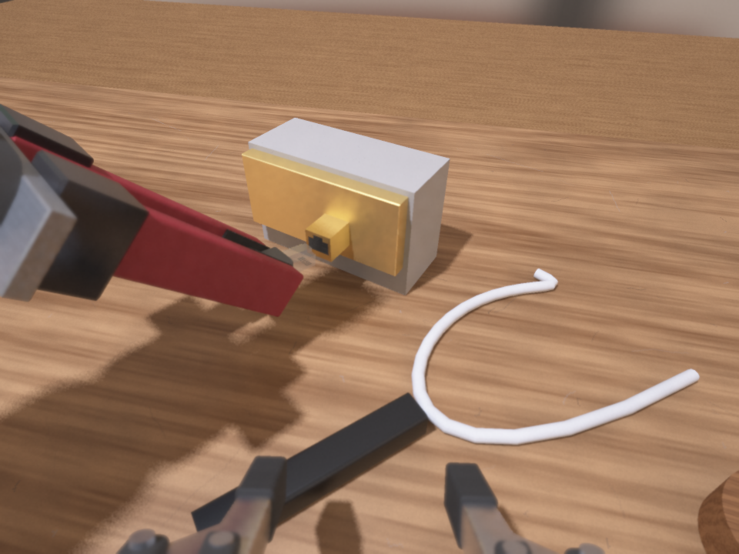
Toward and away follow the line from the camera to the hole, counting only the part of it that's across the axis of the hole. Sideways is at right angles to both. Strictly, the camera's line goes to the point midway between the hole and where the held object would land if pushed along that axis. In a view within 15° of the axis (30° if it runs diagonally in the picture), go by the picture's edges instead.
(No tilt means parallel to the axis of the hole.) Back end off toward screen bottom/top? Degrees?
Toward screen top, 16°
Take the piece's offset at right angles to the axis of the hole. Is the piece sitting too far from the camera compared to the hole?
Yes
